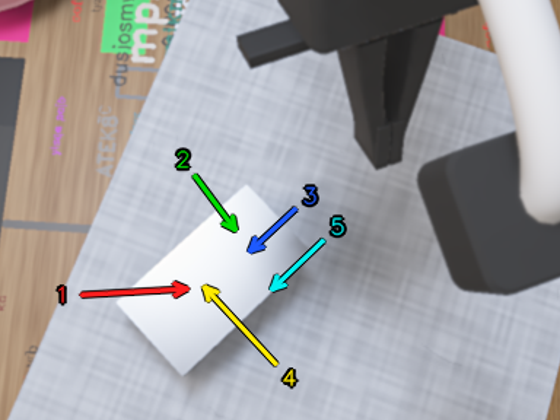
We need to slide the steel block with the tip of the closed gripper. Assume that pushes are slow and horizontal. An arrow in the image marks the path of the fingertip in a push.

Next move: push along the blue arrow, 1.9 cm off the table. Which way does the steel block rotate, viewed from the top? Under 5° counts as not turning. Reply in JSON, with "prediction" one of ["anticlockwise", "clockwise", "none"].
{"prediction": "none"}
